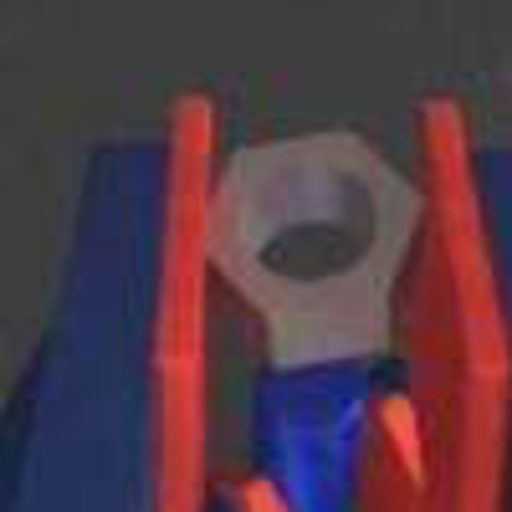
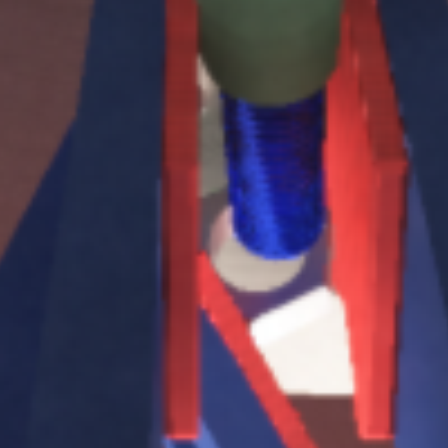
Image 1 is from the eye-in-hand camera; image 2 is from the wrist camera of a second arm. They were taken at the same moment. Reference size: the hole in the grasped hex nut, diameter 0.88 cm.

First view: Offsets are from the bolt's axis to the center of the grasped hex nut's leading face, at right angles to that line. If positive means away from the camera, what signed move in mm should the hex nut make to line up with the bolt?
-3.4 mm
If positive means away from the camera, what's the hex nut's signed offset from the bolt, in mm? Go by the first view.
+3.4 mm
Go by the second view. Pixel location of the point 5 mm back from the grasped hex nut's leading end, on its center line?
[261, 262]
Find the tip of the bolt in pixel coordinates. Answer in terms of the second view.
[278, 221]
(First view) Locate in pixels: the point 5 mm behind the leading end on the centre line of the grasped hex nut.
[311, 236]
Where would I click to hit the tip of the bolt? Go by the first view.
[310, 381]
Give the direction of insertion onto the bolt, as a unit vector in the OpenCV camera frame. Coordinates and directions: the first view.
[0.00, 0.49, 0.87]
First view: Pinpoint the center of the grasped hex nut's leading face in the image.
[316, 277]
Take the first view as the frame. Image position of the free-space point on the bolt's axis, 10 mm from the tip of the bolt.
[316, 320]
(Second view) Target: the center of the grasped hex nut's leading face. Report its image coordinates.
[258, 244]
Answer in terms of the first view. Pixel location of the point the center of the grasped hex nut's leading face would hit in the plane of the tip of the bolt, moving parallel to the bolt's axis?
[310, 336]
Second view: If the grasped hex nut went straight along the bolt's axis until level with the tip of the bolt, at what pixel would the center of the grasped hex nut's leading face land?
[254, 192]
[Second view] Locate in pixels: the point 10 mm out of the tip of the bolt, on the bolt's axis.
[280, 275]
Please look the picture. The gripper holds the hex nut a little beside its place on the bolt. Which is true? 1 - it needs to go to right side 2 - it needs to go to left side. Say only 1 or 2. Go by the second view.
1
